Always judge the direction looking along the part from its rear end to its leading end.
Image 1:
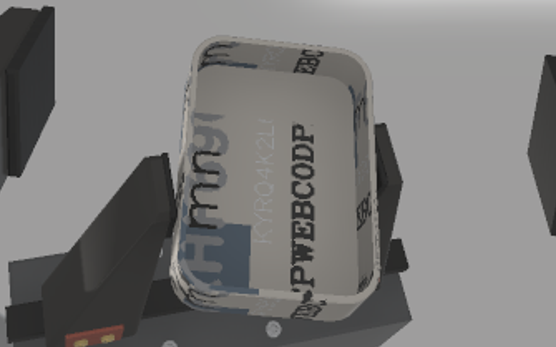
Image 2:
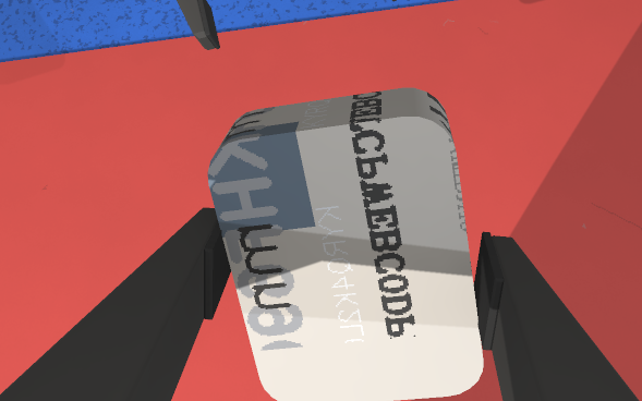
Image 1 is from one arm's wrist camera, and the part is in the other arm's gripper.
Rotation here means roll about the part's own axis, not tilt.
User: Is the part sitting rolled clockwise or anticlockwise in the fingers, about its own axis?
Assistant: Anticlockwise
